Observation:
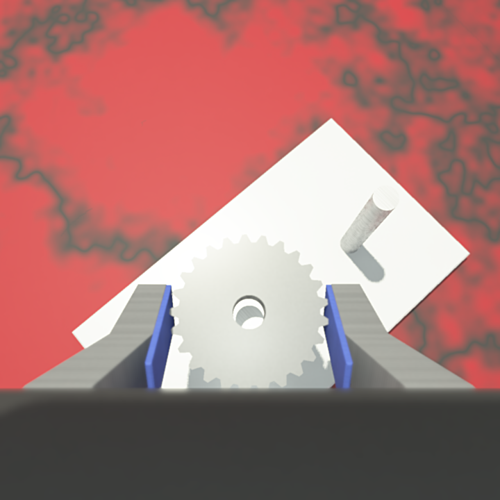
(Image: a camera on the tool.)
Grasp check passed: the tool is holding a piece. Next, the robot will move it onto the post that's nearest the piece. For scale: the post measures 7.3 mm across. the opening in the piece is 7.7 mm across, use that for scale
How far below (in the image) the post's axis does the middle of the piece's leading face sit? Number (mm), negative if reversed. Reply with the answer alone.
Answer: -0.9
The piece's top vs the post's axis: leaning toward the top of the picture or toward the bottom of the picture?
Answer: Down
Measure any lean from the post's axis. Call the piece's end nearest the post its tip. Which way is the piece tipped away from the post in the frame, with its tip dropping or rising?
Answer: rising
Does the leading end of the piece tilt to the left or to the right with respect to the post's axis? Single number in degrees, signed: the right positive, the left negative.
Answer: 0
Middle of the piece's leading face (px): (248, 314)
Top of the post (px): (249, 319)
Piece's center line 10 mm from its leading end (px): (249, 312)
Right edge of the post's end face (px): (263, 319)
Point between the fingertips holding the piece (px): (248, 304)
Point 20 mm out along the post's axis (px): (250, 308)
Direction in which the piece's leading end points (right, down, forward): [-0.01, 0.20, 0.98]
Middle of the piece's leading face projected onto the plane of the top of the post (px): (248, 315)
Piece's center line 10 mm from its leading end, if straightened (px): (249, 309)
